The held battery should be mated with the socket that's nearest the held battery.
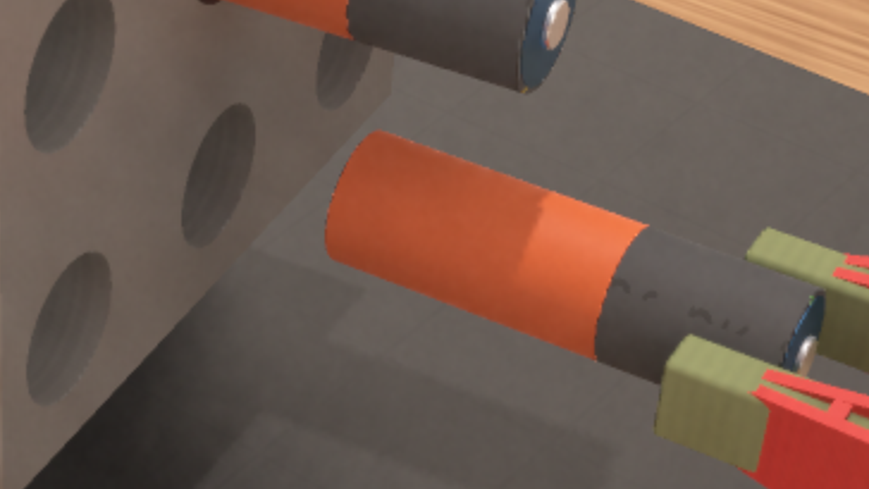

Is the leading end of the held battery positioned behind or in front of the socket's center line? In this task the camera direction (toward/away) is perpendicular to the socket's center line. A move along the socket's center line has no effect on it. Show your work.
Tip at (356, 194), socket at (219, 176)
Gap along the axis ≈ 23.4 mm
Pushed straight in, it lands at (220, 148)
Its miss has a component of 7.9 px toward the viewer
Scale that way ≈ 2.43 px/mm
Offset = 7.9 / 2.43 = 3.3 mm
Answer: in front
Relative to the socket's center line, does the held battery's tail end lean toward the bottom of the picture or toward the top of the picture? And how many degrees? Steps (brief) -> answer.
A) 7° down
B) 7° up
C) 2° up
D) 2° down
Tip at (356, 194)
50 mm back along its center line: (665, 309)
If it were straight, that would be at (668, 300)
The difference has a component of 9.4 px toward the bottom of the picture
At about 6.95 px/mm, that's 9.4 / 6.95 = 1.4 mm
Its tail end leans asin(1.4 / 50) = 2° that way, so its tip points toward the top of the picture
Answer: D
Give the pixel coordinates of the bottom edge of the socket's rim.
(194, 248)
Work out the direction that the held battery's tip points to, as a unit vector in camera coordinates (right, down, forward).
[-0.84, -0.33, 0.44]
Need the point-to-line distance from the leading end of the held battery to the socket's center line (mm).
5.2 mm
